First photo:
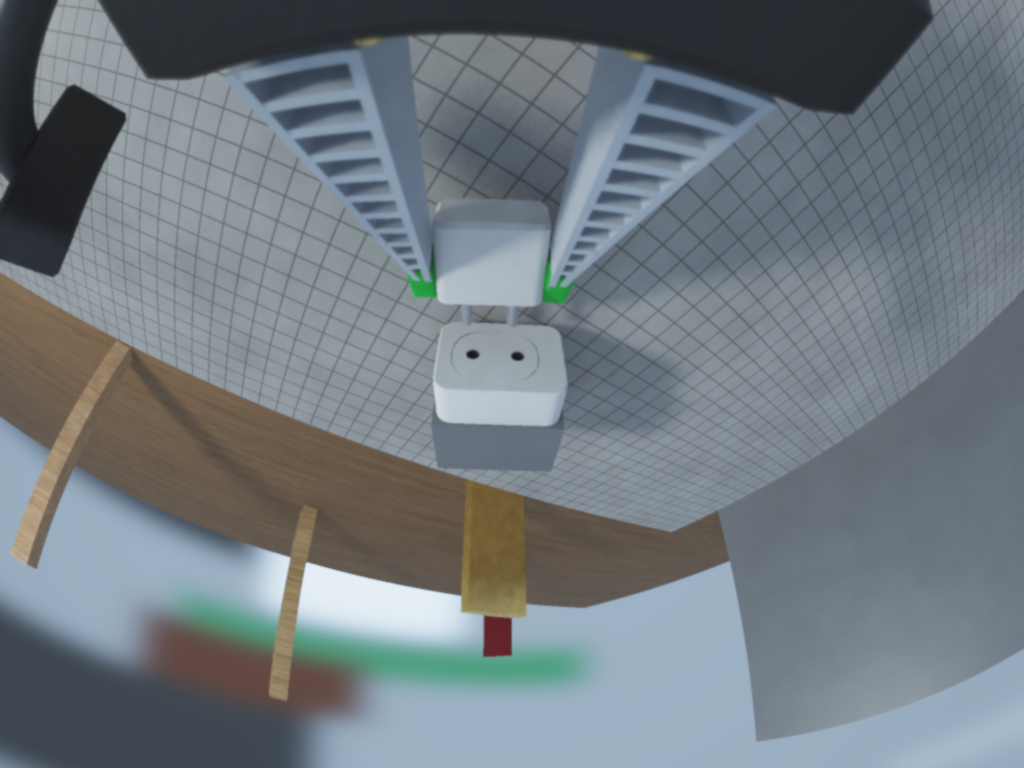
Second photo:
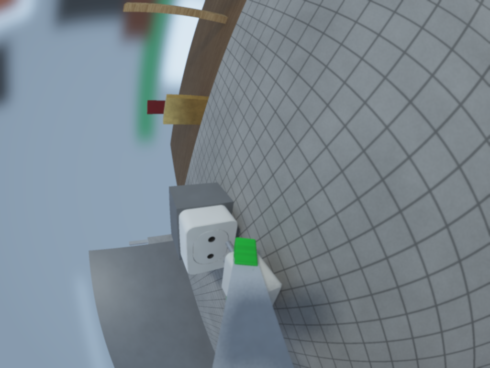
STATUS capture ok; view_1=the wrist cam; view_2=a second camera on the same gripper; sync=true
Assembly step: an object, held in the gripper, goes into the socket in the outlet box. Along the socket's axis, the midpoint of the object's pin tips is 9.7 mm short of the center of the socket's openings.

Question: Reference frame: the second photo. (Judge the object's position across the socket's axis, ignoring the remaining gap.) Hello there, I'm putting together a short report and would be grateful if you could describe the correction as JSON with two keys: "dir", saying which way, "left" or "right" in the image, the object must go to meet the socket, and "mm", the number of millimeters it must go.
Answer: {"dir": "left", "mm": 9.3}

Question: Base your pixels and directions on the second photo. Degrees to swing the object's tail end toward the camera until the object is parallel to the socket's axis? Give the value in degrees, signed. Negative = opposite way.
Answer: -1.8

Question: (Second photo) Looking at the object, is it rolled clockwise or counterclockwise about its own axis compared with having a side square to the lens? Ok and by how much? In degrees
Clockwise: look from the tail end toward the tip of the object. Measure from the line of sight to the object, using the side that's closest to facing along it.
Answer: clockwise, 25.6°
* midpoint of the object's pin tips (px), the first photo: x=489, y=323
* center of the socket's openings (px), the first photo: x=495, y=355
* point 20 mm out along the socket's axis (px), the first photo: x=497, y=319
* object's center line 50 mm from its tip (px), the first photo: x=491, y=218
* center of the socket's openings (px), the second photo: x=211, y=248
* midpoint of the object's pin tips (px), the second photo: x=226, y=251
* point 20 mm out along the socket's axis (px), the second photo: x=221, y=266
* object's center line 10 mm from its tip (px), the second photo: x=231, y=260
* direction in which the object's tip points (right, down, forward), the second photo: [-0.44, -0.42, 0.80]
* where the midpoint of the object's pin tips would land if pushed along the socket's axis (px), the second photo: x=221, y=243
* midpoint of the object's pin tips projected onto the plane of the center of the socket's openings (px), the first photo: x=488, y=340

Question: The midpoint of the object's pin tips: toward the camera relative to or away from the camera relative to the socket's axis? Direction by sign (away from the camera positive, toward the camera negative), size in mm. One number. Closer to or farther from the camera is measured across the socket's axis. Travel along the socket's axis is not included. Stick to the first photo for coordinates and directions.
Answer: 8.8

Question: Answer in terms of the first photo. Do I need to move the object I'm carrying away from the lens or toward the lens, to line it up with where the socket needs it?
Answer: I need to move it toward the lens.

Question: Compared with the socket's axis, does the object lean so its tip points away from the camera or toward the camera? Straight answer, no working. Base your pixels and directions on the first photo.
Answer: away

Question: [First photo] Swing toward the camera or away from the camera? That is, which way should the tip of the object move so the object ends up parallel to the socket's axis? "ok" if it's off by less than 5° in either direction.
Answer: ok
